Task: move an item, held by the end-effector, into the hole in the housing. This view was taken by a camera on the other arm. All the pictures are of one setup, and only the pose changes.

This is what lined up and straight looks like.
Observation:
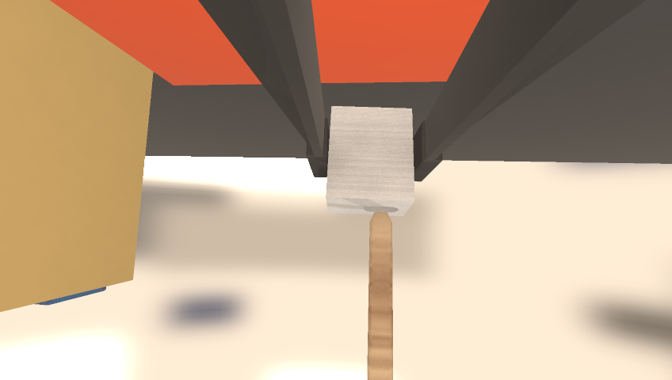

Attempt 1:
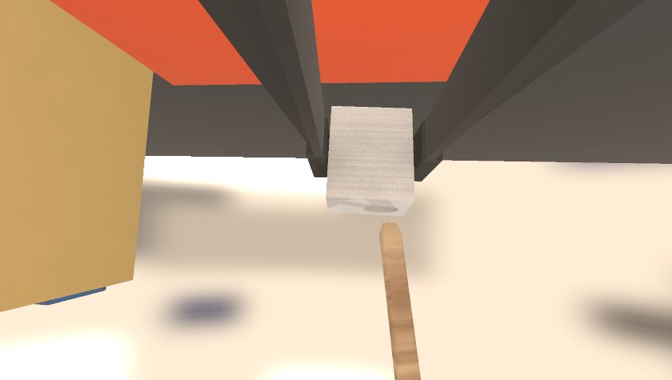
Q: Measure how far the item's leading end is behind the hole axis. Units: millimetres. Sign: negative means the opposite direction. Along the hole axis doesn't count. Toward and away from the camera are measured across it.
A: -1
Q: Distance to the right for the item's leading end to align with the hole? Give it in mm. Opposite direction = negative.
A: -3
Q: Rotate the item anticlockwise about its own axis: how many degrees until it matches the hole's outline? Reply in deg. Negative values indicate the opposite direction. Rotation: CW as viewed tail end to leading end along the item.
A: 15
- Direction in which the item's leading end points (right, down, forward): [-0.06, -0.94, 0.35]
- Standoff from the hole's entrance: 6 mm
